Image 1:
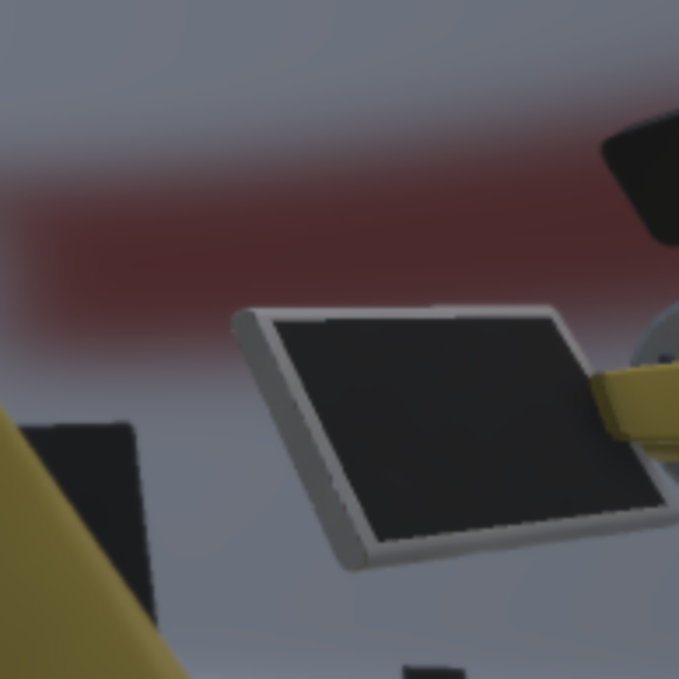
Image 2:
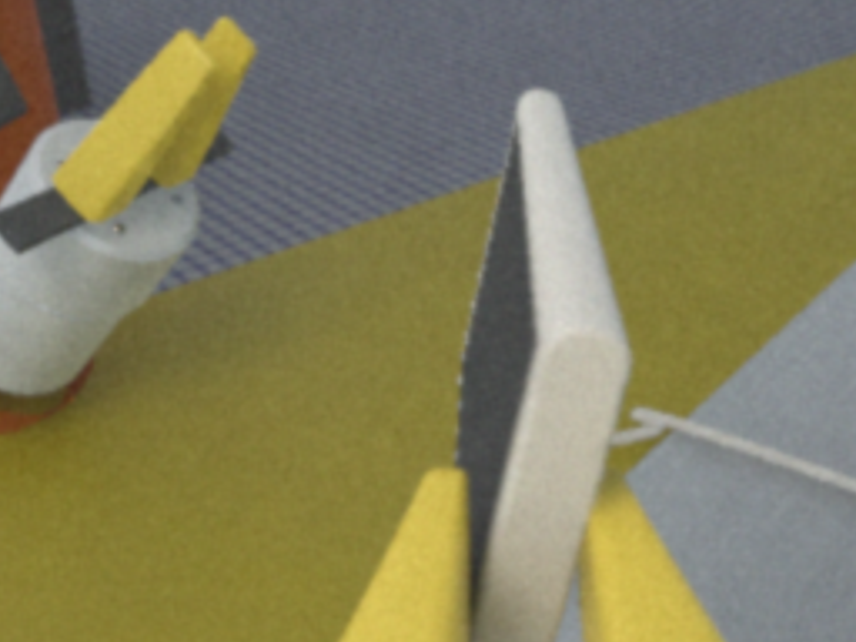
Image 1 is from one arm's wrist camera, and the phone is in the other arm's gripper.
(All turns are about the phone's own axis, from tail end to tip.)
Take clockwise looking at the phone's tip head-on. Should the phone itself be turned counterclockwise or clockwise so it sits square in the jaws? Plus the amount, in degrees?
clockwise, 13 deg
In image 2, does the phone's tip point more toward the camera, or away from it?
away
